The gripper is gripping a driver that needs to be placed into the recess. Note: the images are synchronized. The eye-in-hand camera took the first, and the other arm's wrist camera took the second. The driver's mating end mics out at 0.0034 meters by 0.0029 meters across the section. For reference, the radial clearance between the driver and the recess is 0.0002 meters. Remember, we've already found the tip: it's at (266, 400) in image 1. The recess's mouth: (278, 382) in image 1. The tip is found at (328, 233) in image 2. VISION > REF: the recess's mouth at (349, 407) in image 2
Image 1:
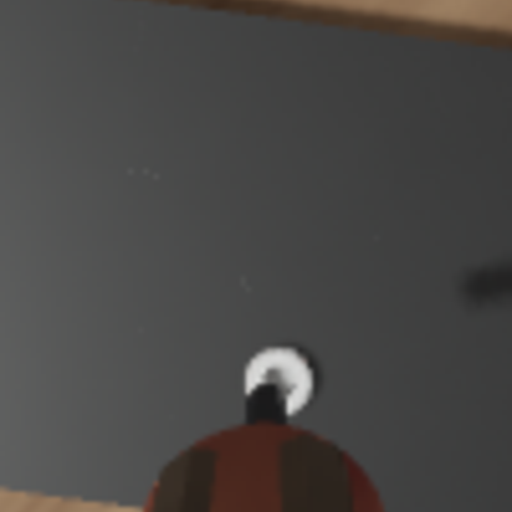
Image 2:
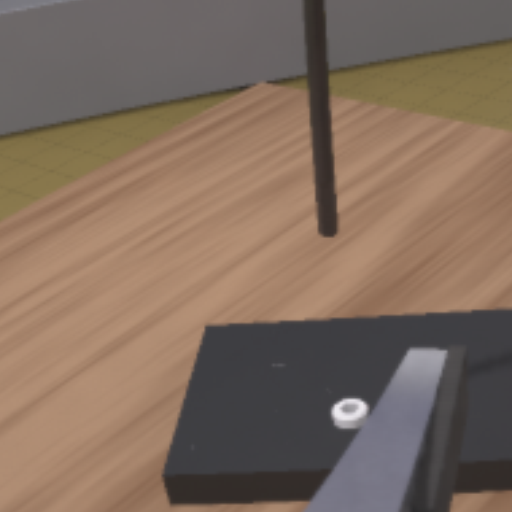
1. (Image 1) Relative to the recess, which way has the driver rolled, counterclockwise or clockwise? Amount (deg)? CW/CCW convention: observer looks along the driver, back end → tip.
Hard to tell from this view: probably between 1° clockwise and 33° counterclockwise. I'd look again from closer, or from another side.
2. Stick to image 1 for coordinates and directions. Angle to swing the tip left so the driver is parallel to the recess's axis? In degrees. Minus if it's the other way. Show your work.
Tip at (266, 400)
30 mm back along its center line: (265, 463)
If it were straight, that would be at (247, 451)
The difference has a component of 17.9 px right
At about 13.96 px/mm, that's 17.9 / 13.96 = 1.3 mm
Its back end leans asin(1.3 / 30) = 2° that way, so its tip points left
Answer: -2
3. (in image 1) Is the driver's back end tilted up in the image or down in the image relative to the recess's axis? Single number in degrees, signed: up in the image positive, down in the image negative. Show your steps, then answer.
Tip at (266, 400)
30 mm back along its center line: (265, 463)
If it were straight, that would be at (247, 451)
The difference has a component of 11.9 px down in the image
At about 13.84 px/mm, that's 11.9 / 13.84 = 0.9 mm
Its back end leans asin(0.9 / 30) = 2° that way, so its tip points up in the image
Answer: -2
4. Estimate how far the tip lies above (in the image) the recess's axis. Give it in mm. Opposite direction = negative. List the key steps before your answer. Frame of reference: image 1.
Tip at (266, 400), recess at (278, 382)
Gap along the axis ≈ 33.5 mm
Pushed straight in, it lands at (282, 356)
Its miss has a component of 26.2 px up in the image
Scale that way ≈ 10.48 px/mm
Offset = 26.2 / 10.48 = 2.5 mm
Answer: 2.5
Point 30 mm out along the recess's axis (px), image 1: (264, 424)
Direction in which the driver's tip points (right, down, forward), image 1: [0.01, -0.14, 0.99]
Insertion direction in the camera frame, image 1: [0.05, -0.11, 0.99]
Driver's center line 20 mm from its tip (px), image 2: (320, 121)
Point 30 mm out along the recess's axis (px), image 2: (329, 259)
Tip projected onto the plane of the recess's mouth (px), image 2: (350, 399)
